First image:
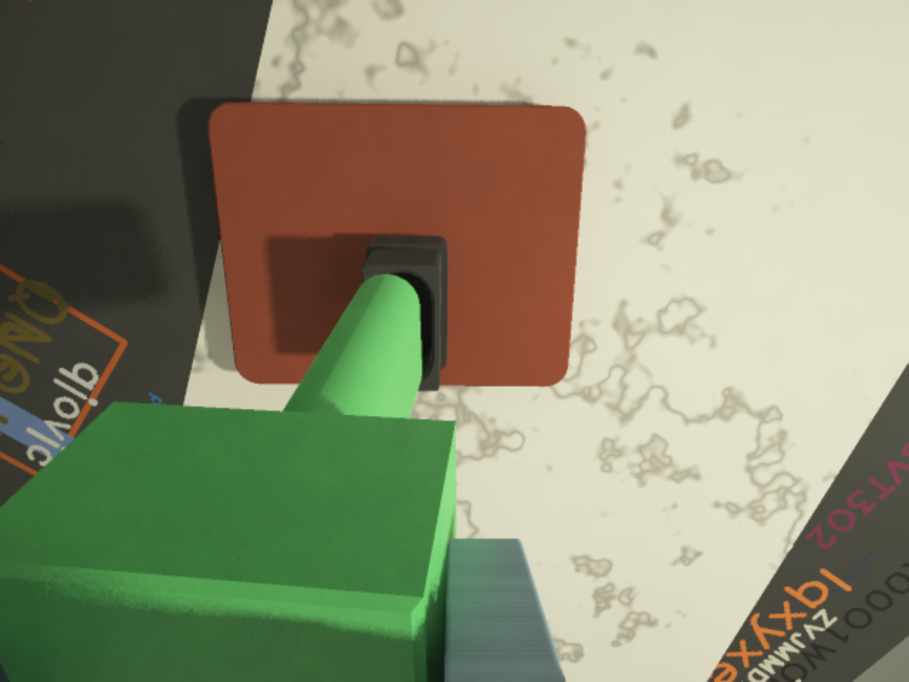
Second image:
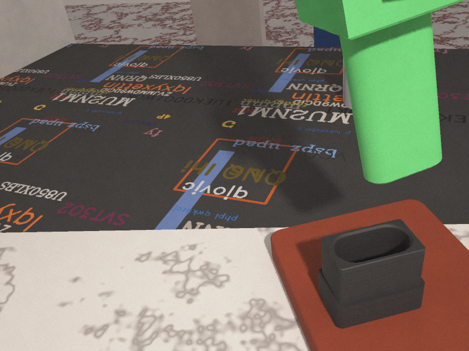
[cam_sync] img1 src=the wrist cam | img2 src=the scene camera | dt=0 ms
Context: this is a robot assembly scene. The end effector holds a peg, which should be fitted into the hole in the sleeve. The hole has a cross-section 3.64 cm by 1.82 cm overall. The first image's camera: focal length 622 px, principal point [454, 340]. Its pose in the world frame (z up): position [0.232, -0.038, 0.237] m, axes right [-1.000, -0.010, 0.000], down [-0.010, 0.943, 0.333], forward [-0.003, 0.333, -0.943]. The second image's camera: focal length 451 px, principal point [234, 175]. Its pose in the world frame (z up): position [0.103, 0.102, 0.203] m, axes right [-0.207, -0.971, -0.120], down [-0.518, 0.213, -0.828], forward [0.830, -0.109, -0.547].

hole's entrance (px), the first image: [402, 330]
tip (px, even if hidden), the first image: [390, 336]
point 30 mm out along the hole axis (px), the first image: [393, 366]
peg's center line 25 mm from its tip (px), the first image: [367, 390]
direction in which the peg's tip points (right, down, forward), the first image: [0.11, -0.46, 0.88]
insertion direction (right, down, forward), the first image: [0.00, -0.33, 0.94]
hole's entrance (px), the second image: [372, 242]
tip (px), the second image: [402, 168]
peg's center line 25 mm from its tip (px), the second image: [396, 115]
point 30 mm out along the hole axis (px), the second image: [375, 190]
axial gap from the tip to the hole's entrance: 39.0 mm
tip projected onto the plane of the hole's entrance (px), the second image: [395, 237]
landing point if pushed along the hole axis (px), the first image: [403, 294]

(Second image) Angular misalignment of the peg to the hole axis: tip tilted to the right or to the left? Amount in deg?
10° right

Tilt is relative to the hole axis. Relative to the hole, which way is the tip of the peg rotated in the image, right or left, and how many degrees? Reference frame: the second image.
Right, 10 degrees

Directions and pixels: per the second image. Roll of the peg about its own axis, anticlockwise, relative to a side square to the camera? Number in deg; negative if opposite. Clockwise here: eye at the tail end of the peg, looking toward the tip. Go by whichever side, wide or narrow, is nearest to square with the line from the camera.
26

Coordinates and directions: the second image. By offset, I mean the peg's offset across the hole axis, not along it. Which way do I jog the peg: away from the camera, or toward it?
toward

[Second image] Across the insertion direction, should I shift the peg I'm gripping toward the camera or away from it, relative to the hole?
I should shift it toward the camera.

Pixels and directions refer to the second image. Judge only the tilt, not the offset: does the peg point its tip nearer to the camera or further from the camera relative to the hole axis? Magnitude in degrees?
1° nearer

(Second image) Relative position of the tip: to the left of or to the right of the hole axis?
right

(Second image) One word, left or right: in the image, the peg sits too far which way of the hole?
right
